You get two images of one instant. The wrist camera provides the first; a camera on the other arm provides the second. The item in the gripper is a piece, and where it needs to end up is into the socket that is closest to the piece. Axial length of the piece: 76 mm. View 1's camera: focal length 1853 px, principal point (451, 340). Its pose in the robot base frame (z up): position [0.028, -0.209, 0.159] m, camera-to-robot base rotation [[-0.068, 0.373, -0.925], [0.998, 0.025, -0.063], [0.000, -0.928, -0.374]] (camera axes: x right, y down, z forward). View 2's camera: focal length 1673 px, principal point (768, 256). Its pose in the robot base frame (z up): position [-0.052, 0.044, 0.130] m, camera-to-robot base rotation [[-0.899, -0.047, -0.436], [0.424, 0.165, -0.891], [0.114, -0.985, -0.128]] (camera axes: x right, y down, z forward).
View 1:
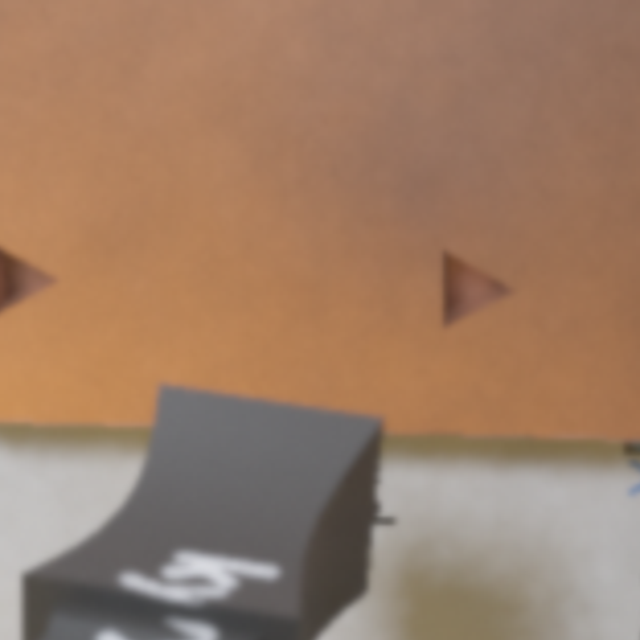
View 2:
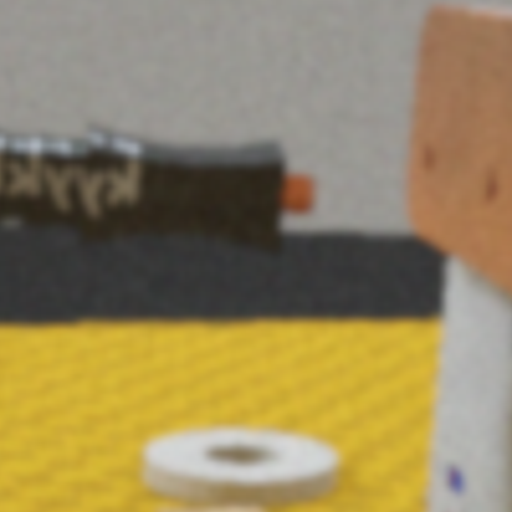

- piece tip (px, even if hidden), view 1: (280, 460)
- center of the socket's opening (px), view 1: (467, 290)
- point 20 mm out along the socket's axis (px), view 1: (452, 376)
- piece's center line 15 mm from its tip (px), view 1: (233, 551)
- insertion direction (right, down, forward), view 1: [0.07, -0.37, 0.93]
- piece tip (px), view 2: (312, 198)
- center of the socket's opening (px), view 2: (491, 187)
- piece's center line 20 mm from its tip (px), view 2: (183, 189)
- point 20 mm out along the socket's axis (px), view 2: (367, 178)
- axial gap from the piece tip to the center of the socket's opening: 25.7 mm
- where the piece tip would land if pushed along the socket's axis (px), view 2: (466, 207)
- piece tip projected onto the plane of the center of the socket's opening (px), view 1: (323, 339)

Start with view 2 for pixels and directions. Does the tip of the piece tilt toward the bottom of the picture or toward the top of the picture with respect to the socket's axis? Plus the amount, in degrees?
0°

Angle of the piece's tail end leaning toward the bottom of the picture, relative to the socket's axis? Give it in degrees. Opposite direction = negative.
0

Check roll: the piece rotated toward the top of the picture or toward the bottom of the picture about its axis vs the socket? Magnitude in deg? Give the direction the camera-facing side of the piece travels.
6° down

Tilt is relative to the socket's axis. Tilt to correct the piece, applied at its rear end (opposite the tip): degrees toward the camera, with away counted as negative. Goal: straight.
4°

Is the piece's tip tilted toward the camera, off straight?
Yes.

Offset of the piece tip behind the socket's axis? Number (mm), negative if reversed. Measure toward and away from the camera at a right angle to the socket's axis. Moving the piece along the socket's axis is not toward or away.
13.7

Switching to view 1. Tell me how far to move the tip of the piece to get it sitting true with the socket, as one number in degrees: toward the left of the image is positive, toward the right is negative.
4°

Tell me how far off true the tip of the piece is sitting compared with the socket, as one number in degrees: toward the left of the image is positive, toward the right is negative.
-4°

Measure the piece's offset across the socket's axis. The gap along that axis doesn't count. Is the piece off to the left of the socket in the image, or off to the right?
It's off to the left.
